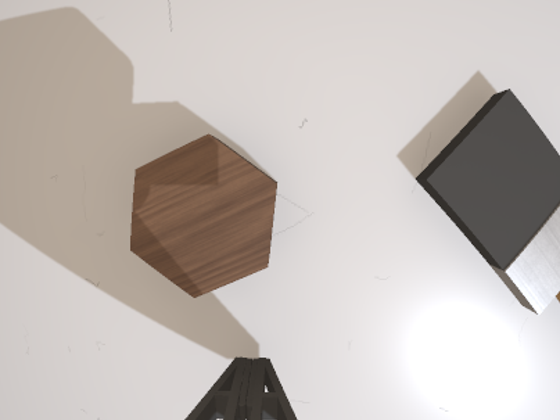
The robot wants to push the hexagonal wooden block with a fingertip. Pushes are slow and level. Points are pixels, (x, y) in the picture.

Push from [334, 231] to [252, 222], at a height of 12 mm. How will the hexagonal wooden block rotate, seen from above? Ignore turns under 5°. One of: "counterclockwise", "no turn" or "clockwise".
no turn
